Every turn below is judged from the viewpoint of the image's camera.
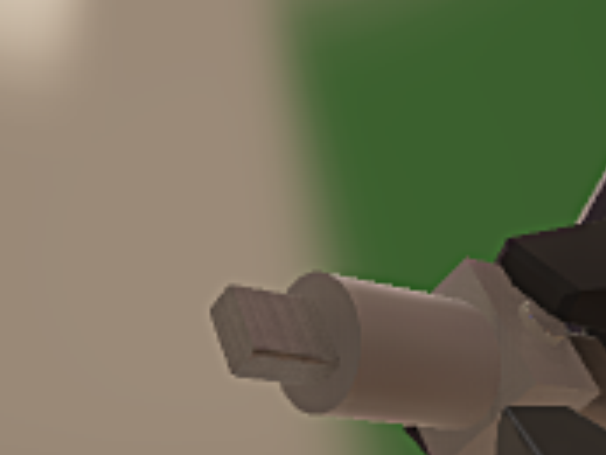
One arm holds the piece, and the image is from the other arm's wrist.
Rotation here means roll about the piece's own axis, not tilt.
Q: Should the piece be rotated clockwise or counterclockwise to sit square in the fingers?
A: Counterclockwise
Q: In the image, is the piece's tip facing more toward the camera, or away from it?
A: Toward
